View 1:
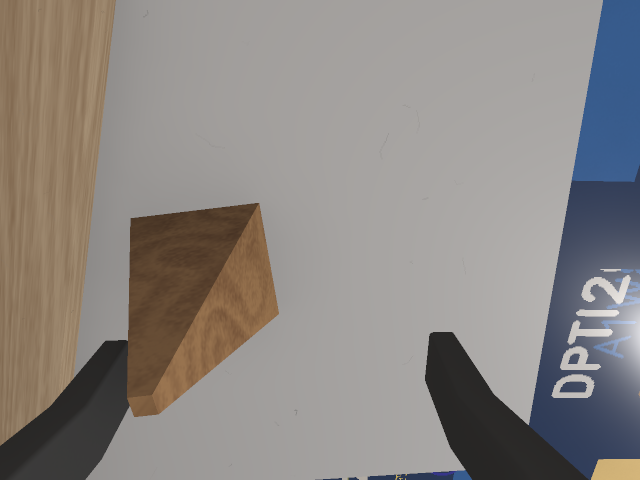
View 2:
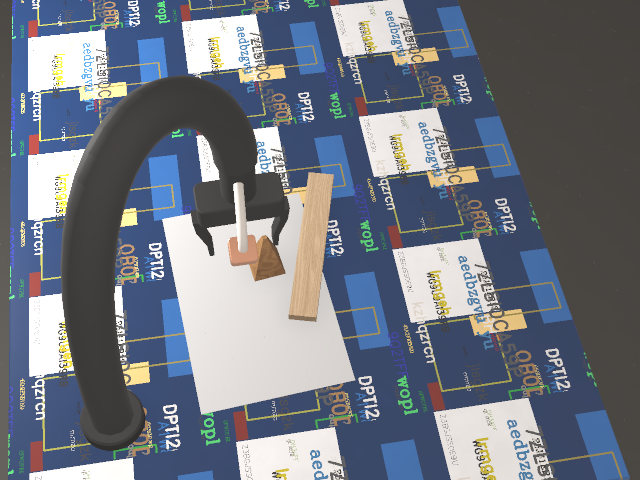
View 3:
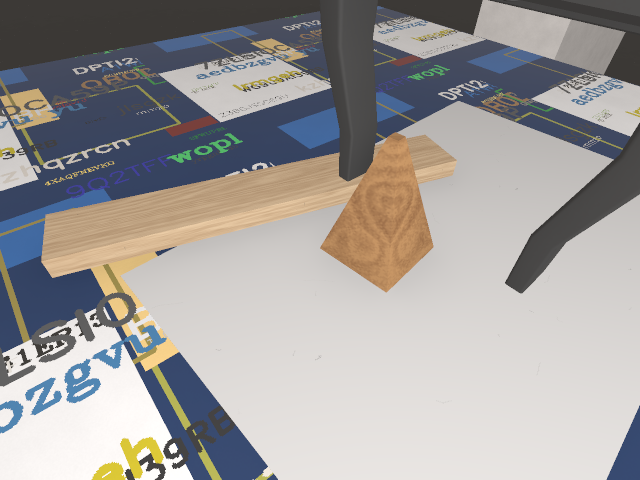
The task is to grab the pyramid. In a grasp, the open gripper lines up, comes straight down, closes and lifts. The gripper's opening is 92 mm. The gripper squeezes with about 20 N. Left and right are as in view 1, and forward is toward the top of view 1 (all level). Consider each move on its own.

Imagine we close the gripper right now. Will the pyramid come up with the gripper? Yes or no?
Yes

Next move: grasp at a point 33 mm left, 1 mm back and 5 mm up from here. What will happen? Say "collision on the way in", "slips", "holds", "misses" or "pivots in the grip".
holds

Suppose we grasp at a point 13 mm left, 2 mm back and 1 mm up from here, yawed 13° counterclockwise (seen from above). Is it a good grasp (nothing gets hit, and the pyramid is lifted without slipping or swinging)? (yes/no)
yes

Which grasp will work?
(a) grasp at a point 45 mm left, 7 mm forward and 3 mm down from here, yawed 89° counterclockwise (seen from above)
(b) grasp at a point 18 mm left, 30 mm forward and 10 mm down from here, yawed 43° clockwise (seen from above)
(a)

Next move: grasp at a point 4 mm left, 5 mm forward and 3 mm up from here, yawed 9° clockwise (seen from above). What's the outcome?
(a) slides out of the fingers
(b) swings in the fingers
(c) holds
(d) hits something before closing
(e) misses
c

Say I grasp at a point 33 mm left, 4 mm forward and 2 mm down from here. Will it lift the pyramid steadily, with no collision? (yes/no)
yes

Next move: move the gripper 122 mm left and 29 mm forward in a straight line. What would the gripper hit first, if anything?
The pyramid

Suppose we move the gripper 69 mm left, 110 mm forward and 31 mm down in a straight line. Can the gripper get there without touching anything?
Yes.

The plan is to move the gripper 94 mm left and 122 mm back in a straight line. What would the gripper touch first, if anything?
Nothing

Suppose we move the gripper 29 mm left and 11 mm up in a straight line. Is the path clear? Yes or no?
Yes
